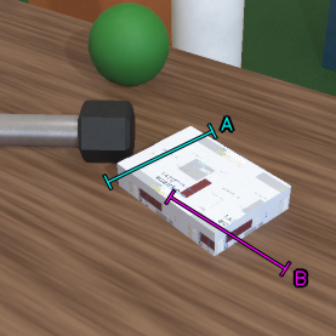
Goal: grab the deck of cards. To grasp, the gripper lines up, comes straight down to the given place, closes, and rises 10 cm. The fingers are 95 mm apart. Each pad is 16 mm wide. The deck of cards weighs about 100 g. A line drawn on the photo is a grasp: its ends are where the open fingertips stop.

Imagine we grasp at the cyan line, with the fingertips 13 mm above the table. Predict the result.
It's held firmly, and lifts cleanly.
